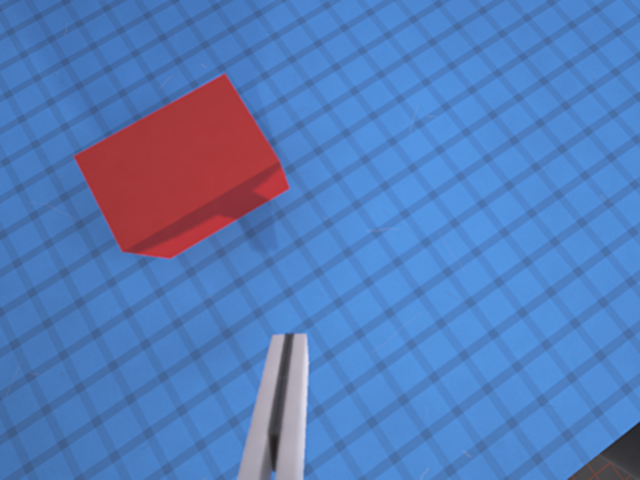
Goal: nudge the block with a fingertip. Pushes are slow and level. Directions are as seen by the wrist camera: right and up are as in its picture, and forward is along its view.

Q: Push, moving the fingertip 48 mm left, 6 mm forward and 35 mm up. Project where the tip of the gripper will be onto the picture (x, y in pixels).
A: (136, 226)

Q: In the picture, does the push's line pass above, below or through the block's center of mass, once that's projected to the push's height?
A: Below it

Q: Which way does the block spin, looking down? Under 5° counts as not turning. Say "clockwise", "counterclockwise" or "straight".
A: clockwise

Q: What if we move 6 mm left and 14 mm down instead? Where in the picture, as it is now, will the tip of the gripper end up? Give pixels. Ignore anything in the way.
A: (270, 396)

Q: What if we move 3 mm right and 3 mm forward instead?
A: (301, 343)
